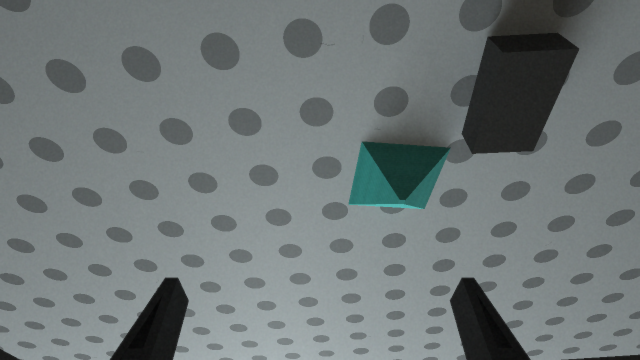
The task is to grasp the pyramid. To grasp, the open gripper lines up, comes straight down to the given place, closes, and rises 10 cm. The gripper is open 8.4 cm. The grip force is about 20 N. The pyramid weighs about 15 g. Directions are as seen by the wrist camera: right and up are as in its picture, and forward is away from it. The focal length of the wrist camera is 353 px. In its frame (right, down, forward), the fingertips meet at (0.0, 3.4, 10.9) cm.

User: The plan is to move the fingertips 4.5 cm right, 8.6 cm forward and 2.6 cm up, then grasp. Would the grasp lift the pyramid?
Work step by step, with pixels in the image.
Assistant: Open fingertips: (325, 193) and (476, 194)
Their height above the table: 1.3 cm
Way in: clear.
The fingers overlap it by 0.6 cm from their tips.
They meet a corner or a slope.
That's too steep for friction to hold.
Answer: No.

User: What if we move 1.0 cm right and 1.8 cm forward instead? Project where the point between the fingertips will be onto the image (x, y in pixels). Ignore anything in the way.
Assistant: (347, 274)

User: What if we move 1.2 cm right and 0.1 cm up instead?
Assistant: (359, 285)
